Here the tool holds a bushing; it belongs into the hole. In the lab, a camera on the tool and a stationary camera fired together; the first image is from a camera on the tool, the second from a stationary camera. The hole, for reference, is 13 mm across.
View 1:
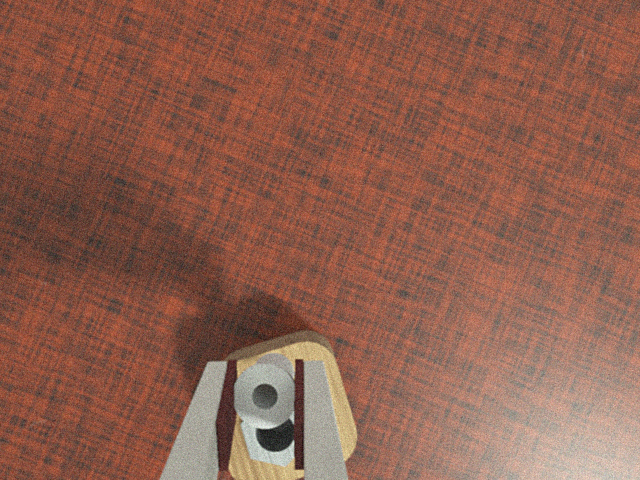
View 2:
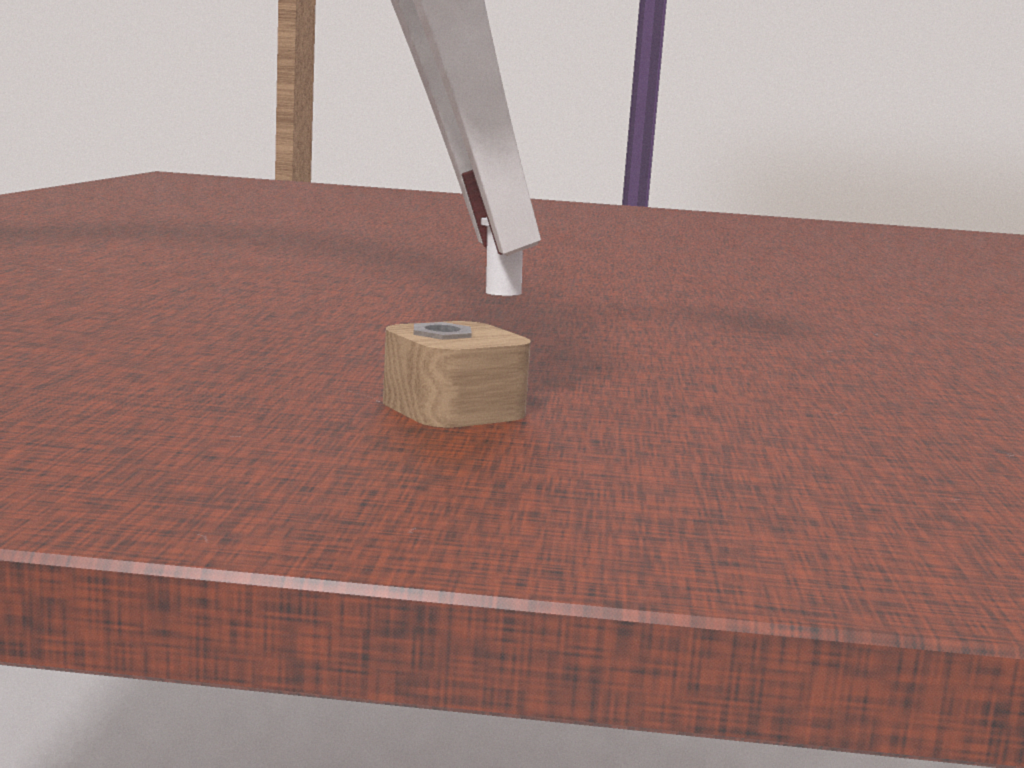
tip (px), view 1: (273, 373)
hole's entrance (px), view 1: (275, 432)
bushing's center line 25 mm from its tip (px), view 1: (265, 395)
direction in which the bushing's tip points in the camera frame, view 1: [0.01, -0.01, 1.00]
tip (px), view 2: (503, 293)
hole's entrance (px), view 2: (442, 328)
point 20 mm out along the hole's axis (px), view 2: (445, 272)
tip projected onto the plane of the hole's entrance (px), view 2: (501, 328)
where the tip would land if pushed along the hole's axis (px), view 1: (275, 365)
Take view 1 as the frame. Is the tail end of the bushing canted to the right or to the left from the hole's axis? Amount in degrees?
left, 3°
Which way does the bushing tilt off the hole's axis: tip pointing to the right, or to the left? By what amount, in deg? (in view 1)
right, 3°
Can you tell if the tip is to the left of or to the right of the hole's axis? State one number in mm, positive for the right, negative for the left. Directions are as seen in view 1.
0.0
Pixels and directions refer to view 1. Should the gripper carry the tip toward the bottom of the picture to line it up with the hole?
yes
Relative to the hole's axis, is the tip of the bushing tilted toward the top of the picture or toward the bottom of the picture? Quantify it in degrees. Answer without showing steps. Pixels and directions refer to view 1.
up, 1°
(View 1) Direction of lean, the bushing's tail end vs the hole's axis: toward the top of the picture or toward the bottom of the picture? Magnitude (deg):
down, 1°
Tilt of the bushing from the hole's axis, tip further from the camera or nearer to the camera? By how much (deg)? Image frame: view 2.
nearer, 2°
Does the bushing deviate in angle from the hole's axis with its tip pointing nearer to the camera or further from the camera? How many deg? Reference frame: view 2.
nearer, 2°
